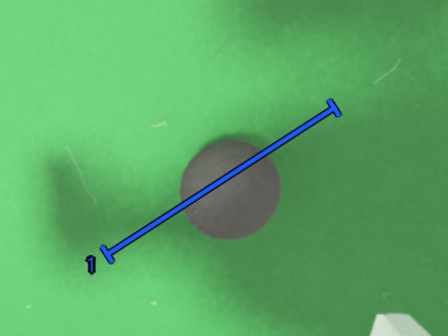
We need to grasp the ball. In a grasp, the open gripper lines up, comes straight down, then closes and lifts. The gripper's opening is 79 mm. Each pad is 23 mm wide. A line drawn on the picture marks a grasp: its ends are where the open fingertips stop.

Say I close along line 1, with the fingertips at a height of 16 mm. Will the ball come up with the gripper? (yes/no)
yes
